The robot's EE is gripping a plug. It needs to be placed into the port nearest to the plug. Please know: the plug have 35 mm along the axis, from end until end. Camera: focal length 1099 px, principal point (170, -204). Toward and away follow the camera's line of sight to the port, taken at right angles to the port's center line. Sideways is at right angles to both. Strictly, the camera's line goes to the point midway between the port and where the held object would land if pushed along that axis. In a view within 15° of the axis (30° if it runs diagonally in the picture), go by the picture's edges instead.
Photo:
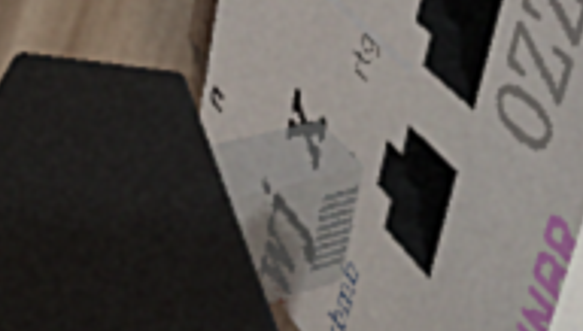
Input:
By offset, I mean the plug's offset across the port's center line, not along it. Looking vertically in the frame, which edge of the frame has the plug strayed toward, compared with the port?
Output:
The top edge
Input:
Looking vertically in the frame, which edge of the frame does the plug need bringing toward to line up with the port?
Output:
The bottom edge
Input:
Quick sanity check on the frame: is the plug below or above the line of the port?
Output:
Above
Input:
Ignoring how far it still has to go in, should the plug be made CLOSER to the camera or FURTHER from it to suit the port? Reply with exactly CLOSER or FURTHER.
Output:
FURTHER
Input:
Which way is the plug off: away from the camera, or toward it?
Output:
toward
